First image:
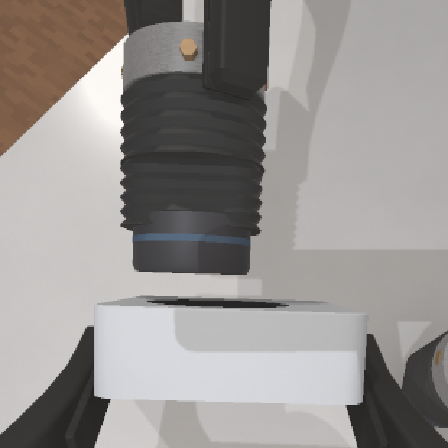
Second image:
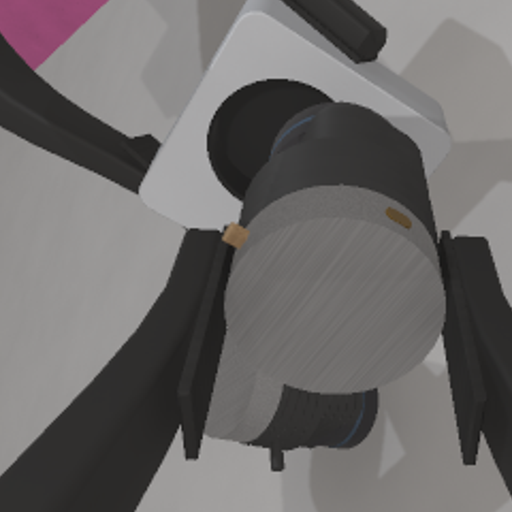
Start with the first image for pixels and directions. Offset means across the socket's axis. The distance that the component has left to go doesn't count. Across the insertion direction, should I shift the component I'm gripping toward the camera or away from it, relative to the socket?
I should shift it toward the camera.
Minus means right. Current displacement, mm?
7.1 mm
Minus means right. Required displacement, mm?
-7.1 mm
